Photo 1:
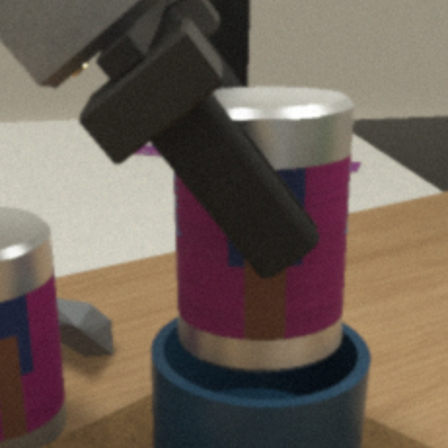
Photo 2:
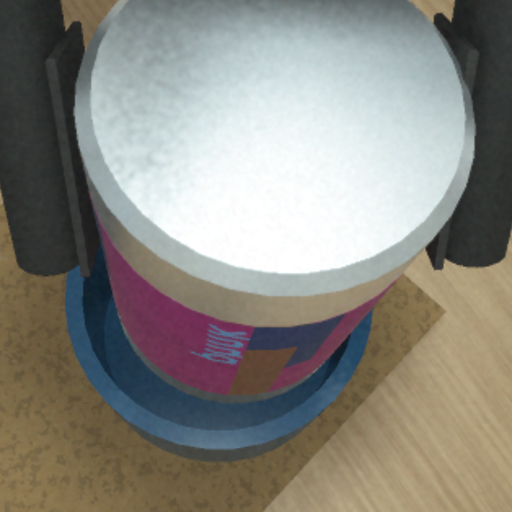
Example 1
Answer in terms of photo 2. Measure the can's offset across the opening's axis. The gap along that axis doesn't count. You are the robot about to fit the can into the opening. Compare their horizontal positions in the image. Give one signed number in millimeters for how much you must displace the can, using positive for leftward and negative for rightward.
+2.5 mm
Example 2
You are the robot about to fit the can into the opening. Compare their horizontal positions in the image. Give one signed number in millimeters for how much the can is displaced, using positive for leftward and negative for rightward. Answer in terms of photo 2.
-2.5 mm
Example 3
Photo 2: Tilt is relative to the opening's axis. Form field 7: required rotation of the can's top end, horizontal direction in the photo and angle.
Left, 3°
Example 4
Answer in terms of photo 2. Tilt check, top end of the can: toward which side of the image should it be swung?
Left
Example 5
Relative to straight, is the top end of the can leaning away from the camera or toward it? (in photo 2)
It leans 2 degrees away from the camera.
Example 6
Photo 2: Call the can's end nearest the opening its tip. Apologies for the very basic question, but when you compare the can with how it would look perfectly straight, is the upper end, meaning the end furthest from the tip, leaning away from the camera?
Yes
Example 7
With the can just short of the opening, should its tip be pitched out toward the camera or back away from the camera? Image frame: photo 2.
Back away from the camera
